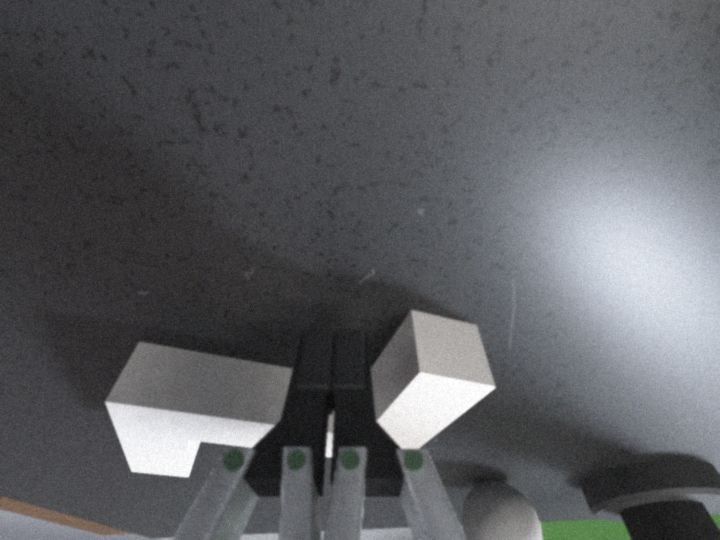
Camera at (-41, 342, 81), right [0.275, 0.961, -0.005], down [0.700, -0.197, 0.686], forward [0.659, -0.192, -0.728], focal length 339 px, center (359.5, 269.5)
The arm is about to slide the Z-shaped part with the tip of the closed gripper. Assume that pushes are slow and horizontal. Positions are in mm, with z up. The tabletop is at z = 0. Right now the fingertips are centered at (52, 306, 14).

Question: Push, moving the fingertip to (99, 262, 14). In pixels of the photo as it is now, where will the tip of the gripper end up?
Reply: (278, 416)

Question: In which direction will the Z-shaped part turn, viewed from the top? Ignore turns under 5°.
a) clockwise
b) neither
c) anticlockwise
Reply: b
